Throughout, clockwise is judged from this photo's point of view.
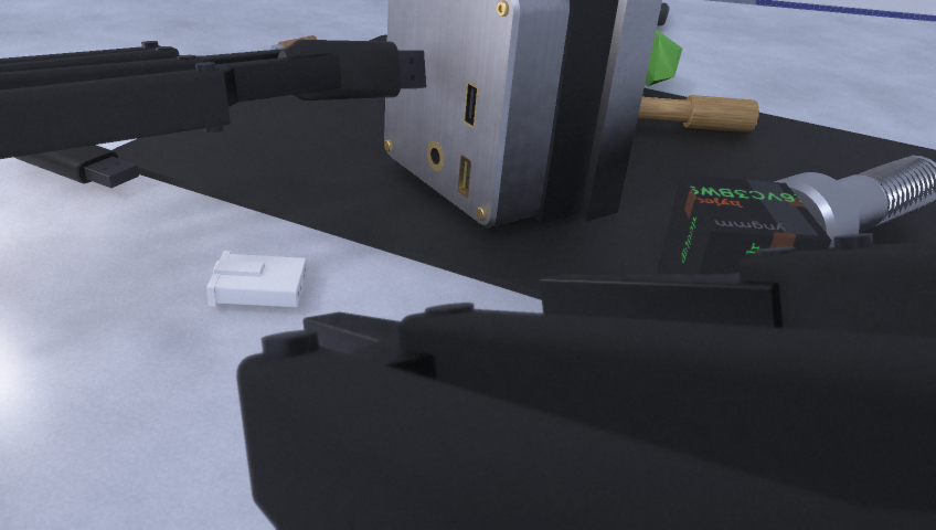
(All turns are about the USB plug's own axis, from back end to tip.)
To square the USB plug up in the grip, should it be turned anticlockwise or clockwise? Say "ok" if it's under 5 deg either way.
Clockwise
